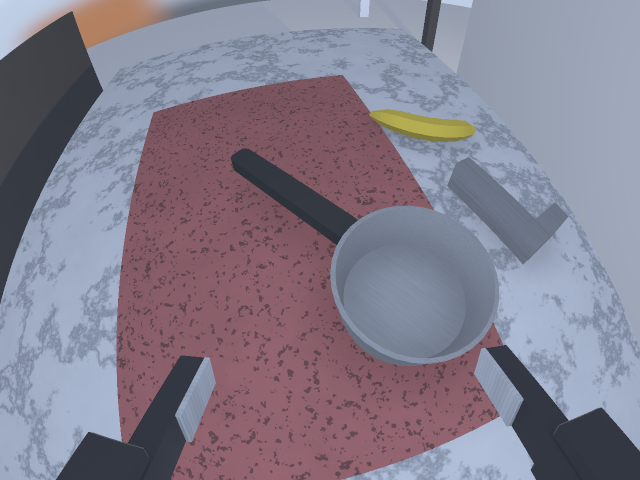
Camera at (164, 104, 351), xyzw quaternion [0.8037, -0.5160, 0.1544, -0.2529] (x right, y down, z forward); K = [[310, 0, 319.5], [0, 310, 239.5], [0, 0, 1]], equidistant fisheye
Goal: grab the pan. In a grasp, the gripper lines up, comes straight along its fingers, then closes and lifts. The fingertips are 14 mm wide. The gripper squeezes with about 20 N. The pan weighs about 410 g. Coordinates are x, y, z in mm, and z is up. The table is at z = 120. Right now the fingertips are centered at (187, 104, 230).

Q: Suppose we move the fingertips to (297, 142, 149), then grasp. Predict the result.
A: It swings in the fingers, since they grip too far from its center of mass.

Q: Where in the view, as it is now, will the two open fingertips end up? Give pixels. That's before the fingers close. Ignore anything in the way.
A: (282, 242) and (416, 240)

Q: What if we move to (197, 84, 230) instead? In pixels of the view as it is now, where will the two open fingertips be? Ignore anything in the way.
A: (268, 371) and (519, 351)

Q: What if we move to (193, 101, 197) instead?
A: (244, 374) and (457, 366)
